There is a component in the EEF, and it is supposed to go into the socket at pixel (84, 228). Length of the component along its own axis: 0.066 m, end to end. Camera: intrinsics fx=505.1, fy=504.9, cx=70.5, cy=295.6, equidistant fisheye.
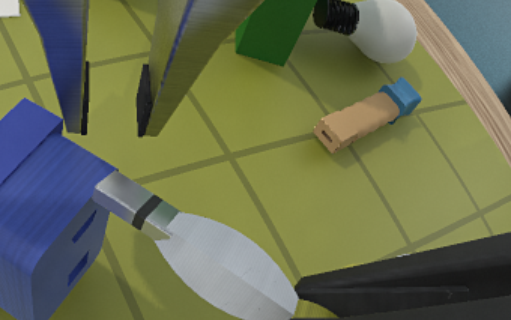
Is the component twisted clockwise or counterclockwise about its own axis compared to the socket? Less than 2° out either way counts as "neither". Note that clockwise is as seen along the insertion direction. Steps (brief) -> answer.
Across its tip, its midline runs from (98, 194) to (105, 177)
Matched to the socket, that would run from (101, 191) to (103, 179)
So it's rolled about 26° clockwise
So: Clockwise
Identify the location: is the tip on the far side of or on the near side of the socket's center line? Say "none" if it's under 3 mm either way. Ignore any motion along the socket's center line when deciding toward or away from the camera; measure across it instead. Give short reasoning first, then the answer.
Tip at (102, 185), socket at (84, 228)
Gap along the axis ≈ 0.3 mm
Pushed straight in, it lands at (100, 184)
Its miss has a component of 9.5 px to the near side
Scale that way ≈ 1.06 px/mm
Offset = 9.5 / 1.06 = 9.0 mm
So: Near side
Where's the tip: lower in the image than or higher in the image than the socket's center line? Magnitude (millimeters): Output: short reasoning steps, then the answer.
Tip at (102, 185), socket at (84, 228)
Gap along the axis ≈ 0.3 mm
Pushed straight in, it lands at (100, 184)
Its miss has a component of 45.4 px toward the top of the picture
Scale that way ≈ 4.58 px/mm
Offset = 45.4 / 4.58 = 9.9 mm
So: 9.9 mm higher
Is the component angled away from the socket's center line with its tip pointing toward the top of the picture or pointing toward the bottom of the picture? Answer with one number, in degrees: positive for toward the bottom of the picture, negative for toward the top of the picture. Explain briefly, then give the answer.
Tip at (102, 185)
30 mm back along its center line: (224, 265)
If it were straight, that would be at (224, 266)
The difference has a component of 0.3 px toward the top of the picture
At about 4.93 px/mm, that's 0.3 / 4.93 = 0.1 mm
Its back end leans asin(0.1 / 30) = 0° that way
So: 0
